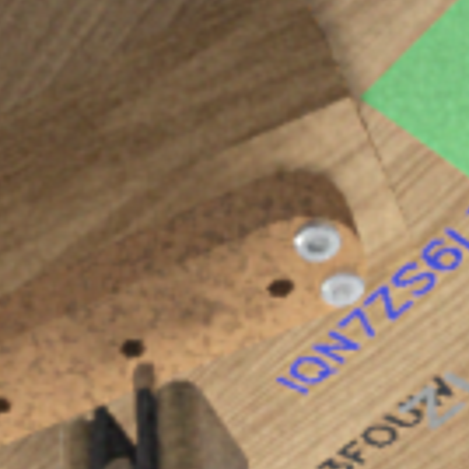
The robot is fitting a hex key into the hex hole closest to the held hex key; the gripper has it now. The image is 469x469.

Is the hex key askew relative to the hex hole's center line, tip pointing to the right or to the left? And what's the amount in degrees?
Hard to tell from this view: somewhere between 5 deg left and 37 deg right. A closer look or another angle would help.
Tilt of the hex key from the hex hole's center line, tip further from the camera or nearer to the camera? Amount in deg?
Unclear from this view: somewhere between 3 deg further and 45 deg further. A closer look or another angle would help.
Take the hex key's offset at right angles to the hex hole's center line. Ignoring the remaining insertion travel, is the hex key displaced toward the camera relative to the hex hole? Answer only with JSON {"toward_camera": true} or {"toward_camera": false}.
{"toward_camera": true}
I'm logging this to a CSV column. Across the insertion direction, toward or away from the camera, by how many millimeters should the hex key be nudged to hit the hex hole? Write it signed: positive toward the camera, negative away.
-1.7
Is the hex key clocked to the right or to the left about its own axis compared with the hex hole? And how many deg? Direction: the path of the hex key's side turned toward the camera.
Hard to tell from this view: probably between 20 deg left and 24 deg right. I'd look again from closer, or from another side.
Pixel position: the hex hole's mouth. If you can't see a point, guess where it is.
(133, 349)
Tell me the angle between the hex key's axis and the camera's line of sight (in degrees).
38
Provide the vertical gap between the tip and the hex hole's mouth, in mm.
6.3
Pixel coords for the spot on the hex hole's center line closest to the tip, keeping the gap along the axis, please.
(135, 378)
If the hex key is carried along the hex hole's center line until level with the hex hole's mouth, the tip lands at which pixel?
(143, 340)
